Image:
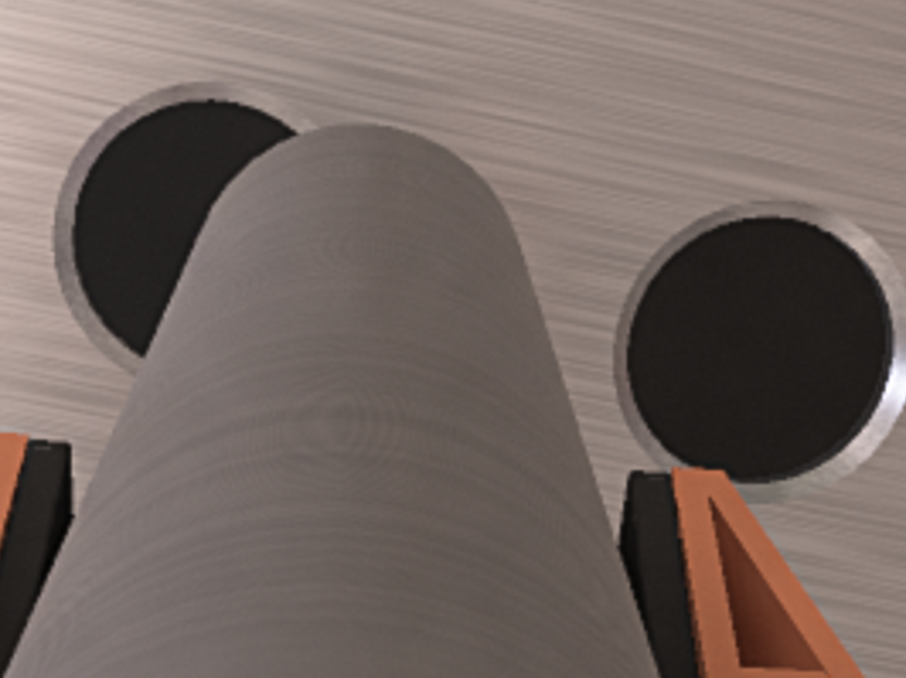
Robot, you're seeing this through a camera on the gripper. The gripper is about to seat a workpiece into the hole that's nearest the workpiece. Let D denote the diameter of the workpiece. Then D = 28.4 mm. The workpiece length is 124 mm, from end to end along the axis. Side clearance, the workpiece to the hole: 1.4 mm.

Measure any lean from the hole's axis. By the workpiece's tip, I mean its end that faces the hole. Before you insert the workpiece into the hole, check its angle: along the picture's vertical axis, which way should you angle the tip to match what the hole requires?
Down
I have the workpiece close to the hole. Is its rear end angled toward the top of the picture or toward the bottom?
Bottom
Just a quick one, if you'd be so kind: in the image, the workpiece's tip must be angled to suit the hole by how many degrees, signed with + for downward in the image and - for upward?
+5.1°
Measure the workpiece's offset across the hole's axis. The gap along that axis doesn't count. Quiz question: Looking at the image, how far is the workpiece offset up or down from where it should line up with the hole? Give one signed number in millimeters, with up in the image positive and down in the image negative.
+1.4 mm
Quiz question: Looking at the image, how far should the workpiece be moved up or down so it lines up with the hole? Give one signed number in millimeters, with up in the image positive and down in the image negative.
-1.4 mm
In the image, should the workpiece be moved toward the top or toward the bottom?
Bottom
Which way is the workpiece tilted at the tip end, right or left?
Right
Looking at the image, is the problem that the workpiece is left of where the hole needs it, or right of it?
It's right of it.
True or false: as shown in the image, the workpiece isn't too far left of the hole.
True
